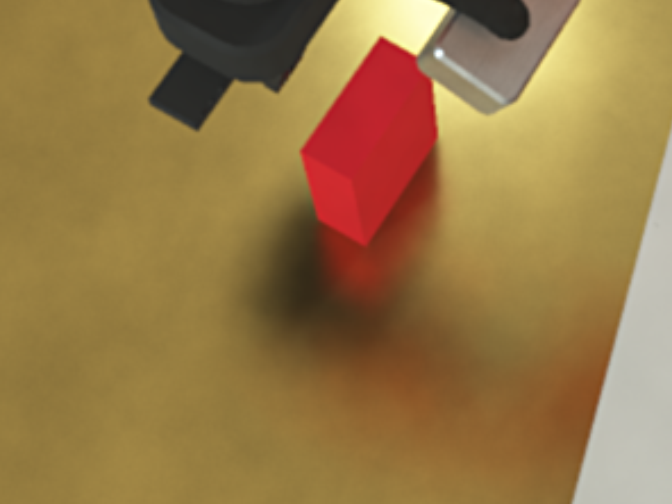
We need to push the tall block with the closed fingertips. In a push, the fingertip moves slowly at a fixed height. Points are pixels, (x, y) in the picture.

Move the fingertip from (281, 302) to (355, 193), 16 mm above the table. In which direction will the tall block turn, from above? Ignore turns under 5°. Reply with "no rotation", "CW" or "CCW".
no rotation
